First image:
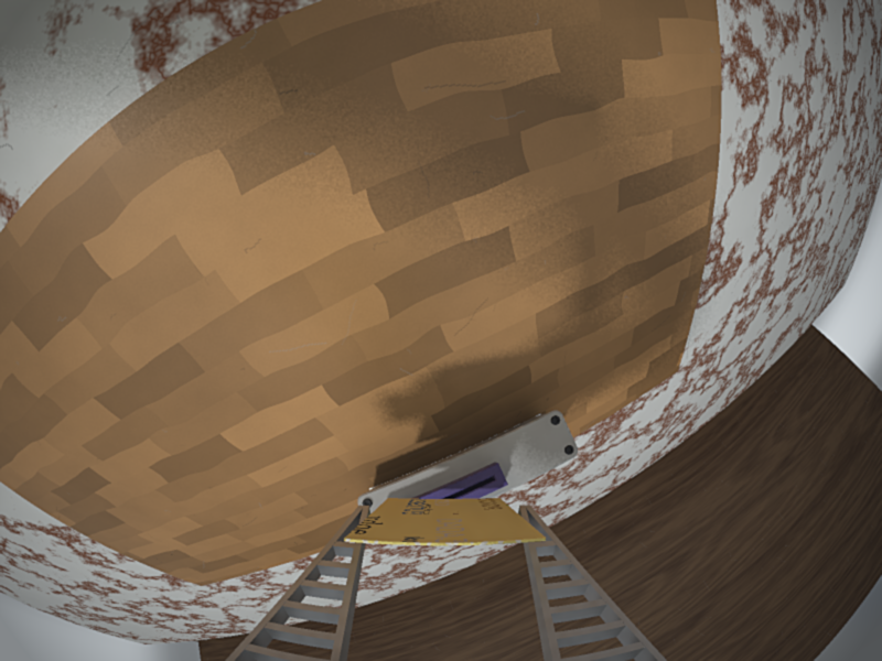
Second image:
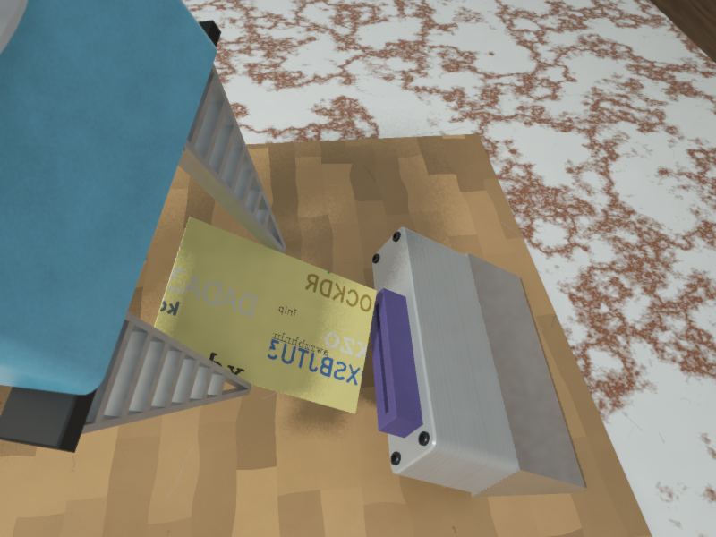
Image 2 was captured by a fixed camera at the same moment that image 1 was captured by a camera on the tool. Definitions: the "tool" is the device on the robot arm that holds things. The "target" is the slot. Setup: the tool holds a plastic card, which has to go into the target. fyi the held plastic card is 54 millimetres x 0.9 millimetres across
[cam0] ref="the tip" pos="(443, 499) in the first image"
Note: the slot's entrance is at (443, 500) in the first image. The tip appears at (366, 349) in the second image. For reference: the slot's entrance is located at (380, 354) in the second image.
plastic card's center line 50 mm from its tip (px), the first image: (444, 519)
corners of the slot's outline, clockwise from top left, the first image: (391, 518), (493, 476), (495, 480), (393, 523)
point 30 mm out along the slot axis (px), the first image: (443, 510)
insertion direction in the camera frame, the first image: [0.00, 0.29, 0.96]
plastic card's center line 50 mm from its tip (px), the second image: (258, 313)
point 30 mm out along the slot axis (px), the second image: (319, 332)
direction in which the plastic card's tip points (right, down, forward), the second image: [0.84, 0.34, 0.43]
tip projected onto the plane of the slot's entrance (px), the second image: (378, 354)
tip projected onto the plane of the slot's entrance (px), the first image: (443, 498)
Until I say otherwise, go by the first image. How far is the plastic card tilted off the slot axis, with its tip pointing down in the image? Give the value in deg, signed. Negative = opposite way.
0
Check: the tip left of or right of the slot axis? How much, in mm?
right, 0.2 mm
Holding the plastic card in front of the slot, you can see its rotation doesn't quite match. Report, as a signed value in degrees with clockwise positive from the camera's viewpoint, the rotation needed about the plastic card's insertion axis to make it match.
-24 degrees
